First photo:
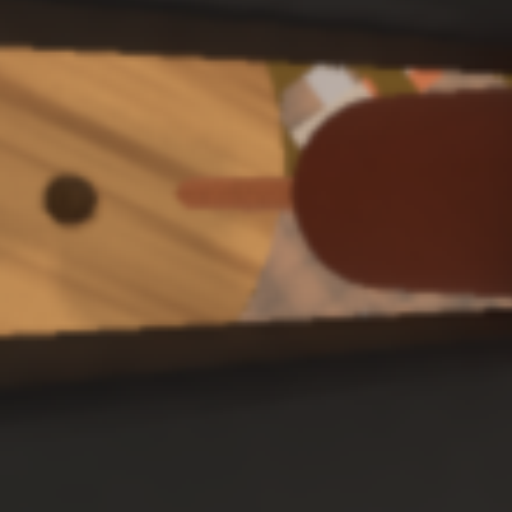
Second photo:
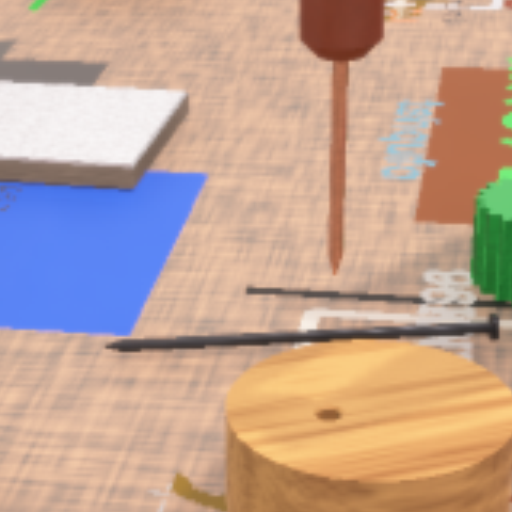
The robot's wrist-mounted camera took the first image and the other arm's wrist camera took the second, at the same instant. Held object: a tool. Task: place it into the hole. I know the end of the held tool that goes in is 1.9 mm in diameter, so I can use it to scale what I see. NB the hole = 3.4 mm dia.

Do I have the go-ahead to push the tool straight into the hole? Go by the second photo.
Yes. It's lined up and straight, so guide it straight in.
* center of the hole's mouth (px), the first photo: (72, 200)
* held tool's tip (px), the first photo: (176, 194)
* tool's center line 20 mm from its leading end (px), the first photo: (309, 193)
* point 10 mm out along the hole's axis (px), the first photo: (123, 200)
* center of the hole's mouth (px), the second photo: (328, 412)
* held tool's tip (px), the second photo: (334, 275)
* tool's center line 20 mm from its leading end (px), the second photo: (338, 120)
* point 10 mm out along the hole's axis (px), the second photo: (330, 345)
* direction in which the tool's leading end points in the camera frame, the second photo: [0.02, 0.84, 0.54]
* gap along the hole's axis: 20 mm
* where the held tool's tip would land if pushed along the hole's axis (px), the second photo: (331, 413)
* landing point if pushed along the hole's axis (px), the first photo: (69, 194)
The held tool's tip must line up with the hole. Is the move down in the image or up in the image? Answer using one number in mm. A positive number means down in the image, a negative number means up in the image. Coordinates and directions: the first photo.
0
